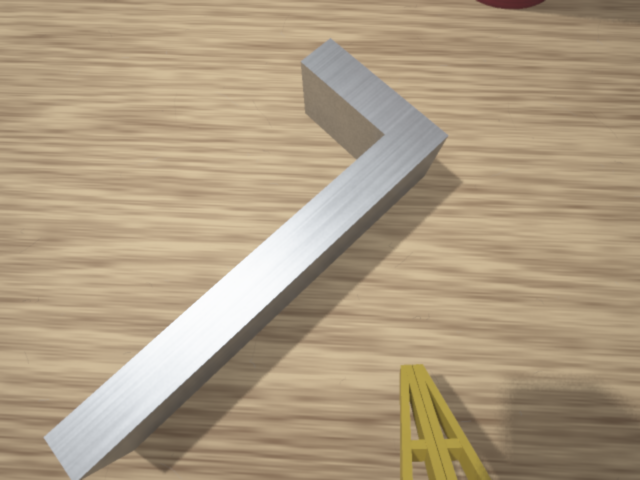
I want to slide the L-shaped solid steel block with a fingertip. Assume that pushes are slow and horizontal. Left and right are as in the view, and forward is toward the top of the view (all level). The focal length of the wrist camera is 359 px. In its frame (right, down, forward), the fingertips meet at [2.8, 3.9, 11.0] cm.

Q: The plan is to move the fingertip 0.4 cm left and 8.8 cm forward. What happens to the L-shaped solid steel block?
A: It slides, and turns counterclockwise by about 15° (seen from above).

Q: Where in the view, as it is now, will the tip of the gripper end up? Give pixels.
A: [384, 119]

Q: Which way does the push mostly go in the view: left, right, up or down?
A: up

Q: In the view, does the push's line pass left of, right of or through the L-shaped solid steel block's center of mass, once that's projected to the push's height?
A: Right of it
